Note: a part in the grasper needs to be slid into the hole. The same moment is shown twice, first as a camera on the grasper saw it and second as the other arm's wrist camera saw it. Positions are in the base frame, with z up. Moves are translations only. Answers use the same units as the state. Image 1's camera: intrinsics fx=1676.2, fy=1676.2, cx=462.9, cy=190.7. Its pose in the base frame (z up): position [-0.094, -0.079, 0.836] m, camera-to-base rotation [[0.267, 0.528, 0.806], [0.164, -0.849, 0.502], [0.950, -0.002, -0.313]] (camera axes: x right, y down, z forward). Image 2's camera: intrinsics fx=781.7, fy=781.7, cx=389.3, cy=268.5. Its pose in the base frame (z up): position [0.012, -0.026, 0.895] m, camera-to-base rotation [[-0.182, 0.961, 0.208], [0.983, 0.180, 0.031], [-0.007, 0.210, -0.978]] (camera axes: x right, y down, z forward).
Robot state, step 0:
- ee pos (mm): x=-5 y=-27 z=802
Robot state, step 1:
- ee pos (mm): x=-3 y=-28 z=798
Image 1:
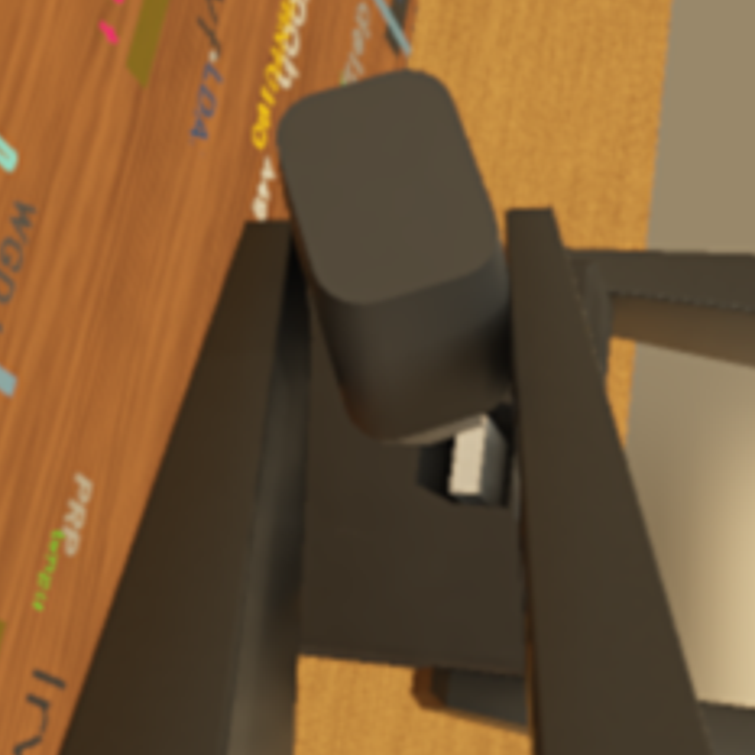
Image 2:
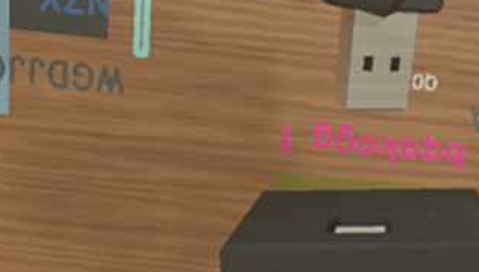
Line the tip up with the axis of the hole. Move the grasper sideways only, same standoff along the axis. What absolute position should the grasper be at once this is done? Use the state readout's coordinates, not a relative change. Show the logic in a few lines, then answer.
Now at x=-3 y=-28 z=798
Move by x=0 y=-1 z=1
x: -3 + 0 = -3
y: -28 - 1 = -29
z: 798 + 1 = 799
Answer: x=-3 y=-29 z=799
